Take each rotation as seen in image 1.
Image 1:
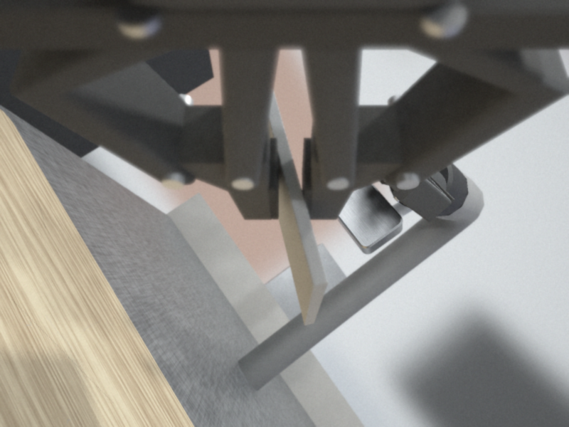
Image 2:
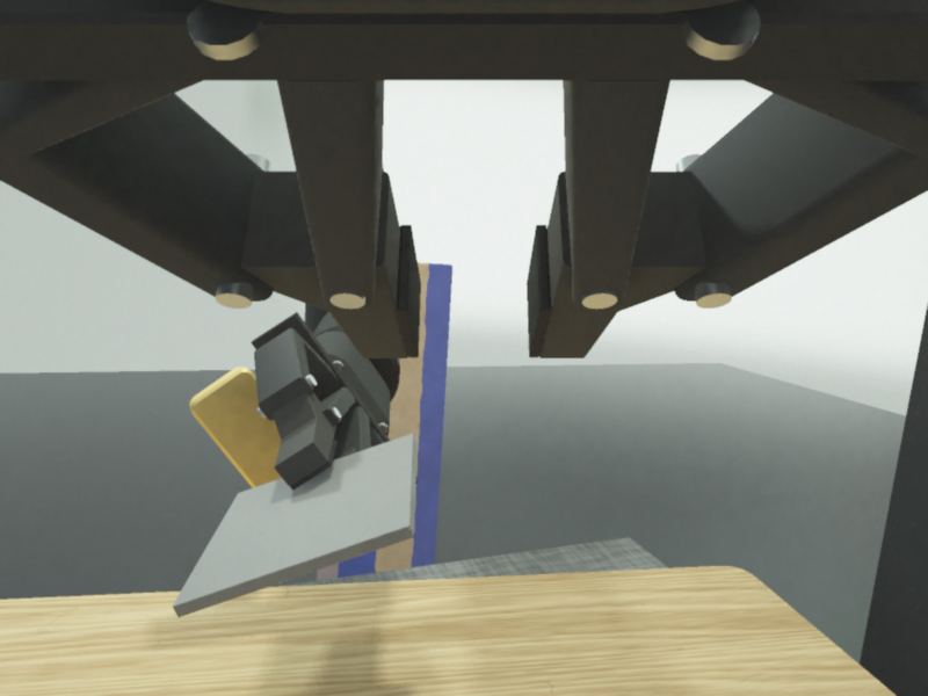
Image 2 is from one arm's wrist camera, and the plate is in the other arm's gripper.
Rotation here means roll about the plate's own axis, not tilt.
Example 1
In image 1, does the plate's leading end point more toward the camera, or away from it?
Away
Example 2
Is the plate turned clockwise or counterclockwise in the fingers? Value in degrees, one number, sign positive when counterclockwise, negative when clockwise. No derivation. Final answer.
13.4
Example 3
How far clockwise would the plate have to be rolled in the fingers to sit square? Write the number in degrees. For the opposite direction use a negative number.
13.4
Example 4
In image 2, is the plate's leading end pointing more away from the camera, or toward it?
Toward
